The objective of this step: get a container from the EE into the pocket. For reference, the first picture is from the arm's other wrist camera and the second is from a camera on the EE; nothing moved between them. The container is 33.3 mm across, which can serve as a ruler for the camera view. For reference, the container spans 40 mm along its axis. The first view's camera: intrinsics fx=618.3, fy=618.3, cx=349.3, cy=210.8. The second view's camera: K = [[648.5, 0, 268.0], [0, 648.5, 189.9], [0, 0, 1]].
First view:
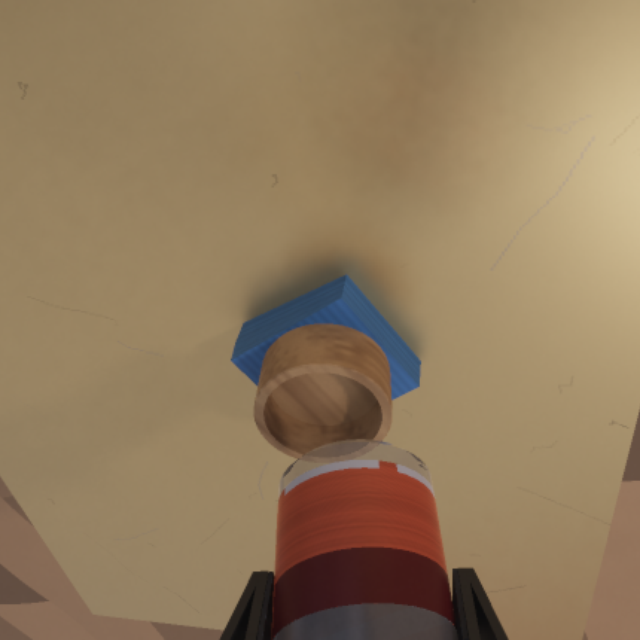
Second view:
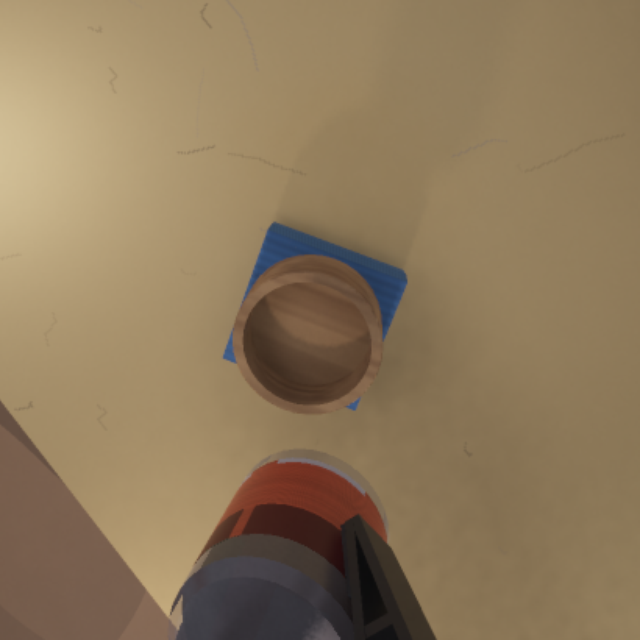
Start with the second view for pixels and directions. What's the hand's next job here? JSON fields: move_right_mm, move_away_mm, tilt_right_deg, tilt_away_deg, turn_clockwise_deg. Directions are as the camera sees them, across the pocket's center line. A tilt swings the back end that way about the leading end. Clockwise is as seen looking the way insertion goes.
{"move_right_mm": -8.6, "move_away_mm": -22.6, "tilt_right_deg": 7, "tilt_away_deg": 2, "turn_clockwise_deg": 0}
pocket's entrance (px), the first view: (322, 417)
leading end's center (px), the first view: (355, 479)
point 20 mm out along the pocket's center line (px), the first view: (318, 475)
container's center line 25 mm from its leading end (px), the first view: (362, 603)
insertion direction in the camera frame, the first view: [0.02, -0.48, 0.88]
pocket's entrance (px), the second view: (306, 344)
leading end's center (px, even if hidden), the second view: (312, 518)
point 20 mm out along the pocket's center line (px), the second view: (298, 377)
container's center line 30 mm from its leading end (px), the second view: (276, 620)
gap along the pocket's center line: 37.9 mm
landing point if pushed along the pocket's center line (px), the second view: (324, 428)
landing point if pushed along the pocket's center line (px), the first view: (356, 359)
